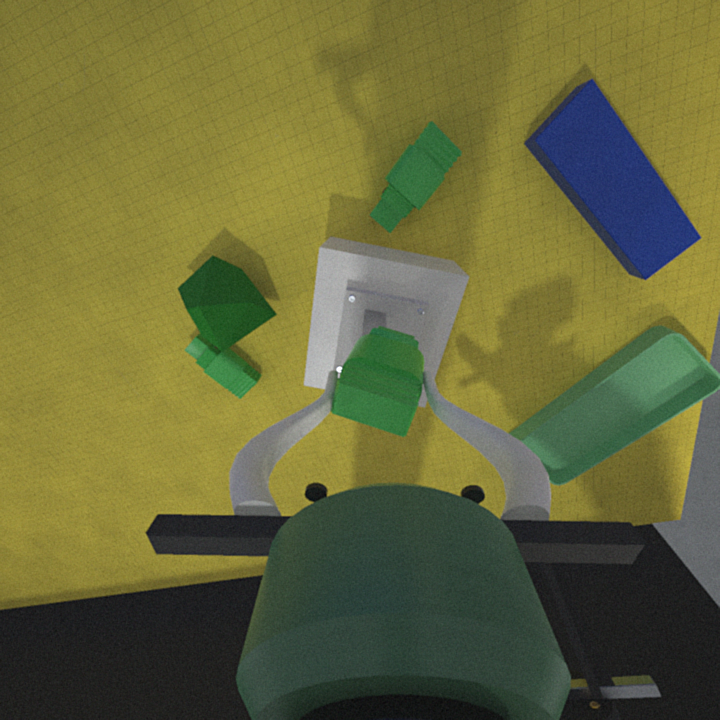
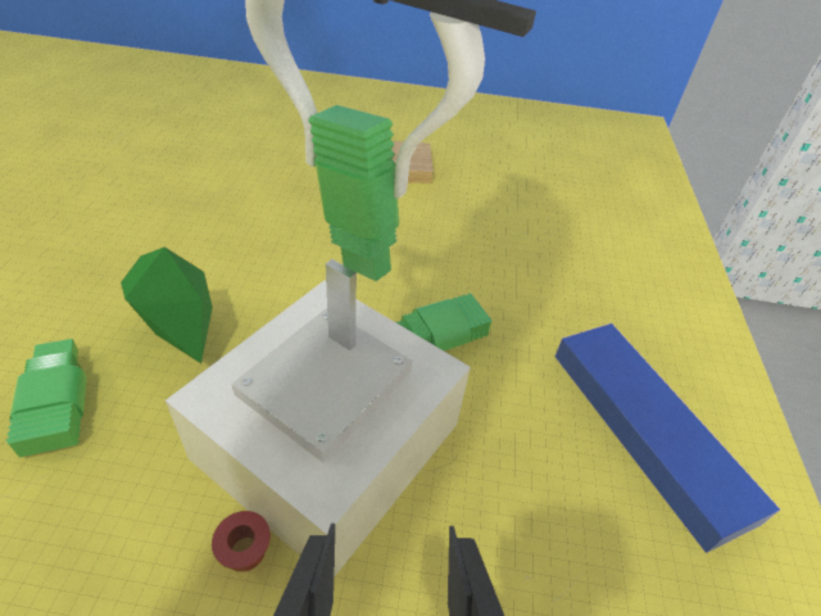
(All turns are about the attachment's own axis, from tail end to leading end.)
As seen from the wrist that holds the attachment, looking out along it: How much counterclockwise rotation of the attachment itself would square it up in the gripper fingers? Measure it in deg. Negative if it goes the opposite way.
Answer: 14
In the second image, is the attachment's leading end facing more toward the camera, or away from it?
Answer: Away
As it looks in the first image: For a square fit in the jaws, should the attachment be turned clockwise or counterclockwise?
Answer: Counterclockwise
